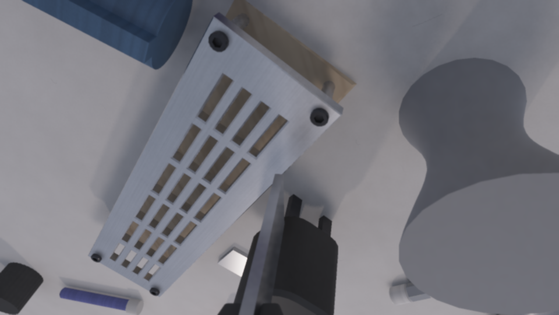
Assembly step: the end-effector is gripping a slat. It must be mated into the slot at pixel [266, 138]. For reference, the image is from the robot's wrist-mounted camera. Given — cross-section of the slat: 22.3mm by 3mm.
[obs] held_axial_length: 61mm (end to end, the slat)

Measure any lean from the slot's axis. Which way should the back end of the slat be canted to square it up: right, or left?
It should be canted left.

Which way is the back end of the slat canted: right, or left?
It's canted right.

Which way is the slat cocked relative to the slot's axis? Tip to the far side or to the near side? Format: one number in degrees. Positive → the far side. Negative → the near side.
10.4

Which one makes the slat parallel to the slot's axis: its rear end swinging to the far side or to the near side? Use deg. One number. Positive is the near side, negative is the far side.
-10.4

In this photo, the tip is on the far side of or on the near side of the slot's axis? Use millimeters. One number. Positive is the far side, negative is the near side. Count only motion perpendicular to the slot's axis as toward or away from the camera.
10.4

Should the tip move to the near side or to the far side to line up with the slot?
Near side

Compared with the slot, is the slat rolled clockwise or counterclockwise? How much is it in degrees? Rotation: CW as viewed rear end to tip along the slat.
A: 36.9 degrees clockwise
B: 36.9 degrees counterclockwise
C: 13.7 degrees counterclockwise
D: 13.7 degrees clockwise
B

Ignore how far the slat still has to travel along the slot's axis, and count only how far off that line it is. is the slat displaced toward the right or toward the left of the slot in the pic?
toward the right

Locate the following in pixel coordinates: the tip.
[279, 199]

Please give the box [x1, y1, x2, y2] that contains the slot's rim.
[248, 115, 287, 158]

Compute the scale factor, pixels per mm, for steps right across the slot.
2.6

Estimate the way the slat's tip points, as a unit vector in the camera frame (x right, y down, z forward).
[0.12, -0.47, 0.88]

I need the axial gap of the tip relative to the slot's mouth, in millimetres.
17.5

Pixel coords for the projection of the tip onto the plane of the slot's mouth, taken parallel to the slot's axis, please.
[290, 170]
